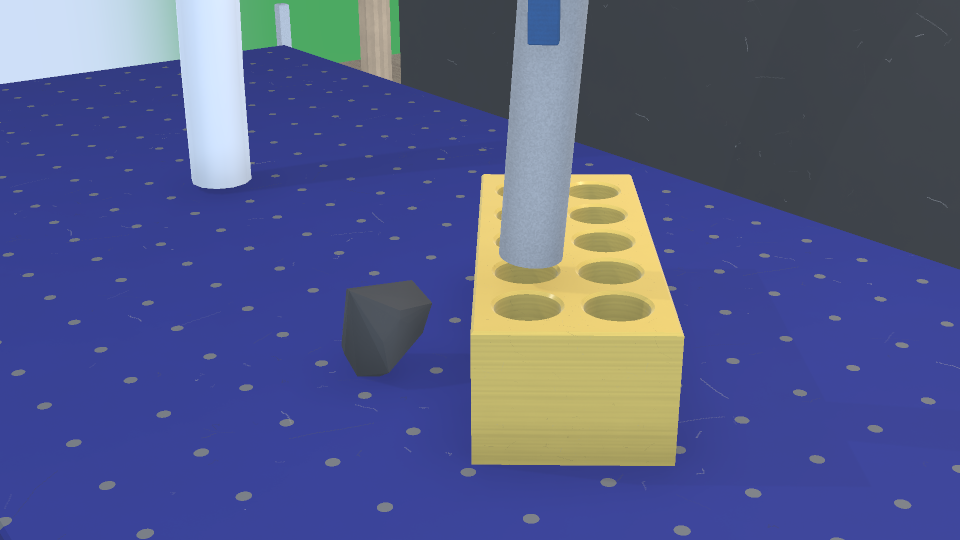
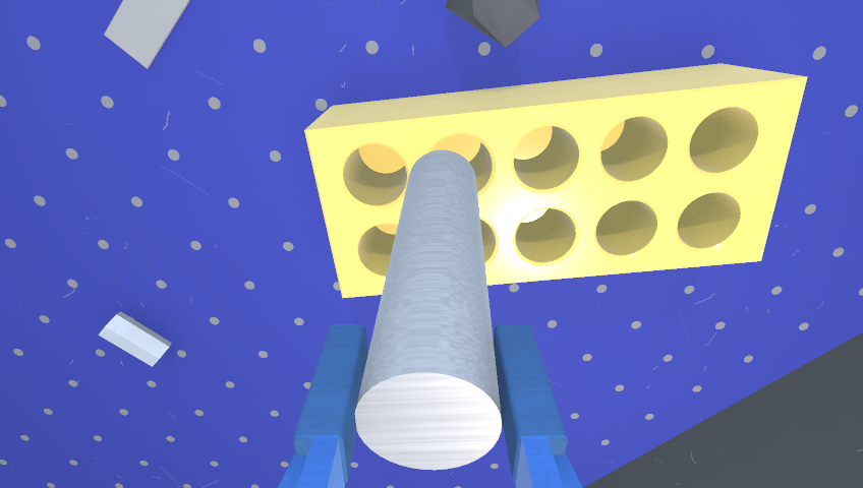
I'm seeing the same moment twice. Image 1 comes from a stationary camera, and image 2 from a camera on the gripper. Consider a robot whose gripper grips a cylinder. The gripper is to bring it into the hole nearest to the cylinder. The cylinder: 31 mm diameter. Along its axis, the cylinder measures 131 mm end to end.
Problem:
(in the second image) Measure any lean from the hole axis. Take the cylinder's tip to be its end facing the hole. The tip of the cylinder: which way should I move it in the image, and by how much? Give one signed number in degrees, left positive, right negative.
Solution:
3°

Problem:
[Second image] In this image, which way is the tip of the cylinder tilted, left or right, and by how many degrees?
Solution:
Right, 3 degrees

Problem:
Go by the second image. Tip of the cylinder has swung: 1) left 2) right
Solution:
2

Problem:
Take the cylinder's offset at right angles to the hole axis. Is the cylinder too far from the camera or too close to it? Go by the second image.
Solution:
Too far from the camera, by 1.6 mm.

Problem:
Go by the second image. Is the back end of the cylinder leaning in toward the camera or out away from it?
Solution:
away

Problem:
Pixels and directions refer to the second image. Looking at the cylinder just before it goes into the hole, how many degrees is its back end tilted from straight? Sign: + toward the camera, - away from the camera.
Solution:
-4°

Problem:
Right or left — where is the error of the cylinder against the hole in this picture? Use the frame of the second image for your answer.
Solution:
Left
